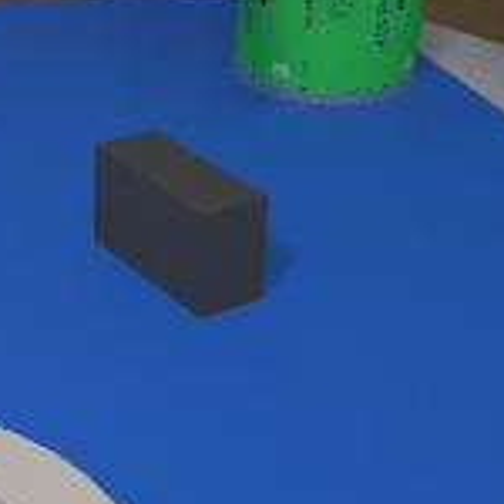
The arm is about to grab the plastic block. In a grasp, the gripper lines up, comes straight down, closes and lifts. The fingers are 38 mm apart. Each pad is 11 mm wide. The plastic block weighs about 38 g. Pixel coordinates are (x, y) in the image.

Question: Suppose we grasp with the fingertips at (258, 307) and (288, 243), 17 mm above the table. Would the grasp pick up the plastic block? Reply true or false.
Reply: false
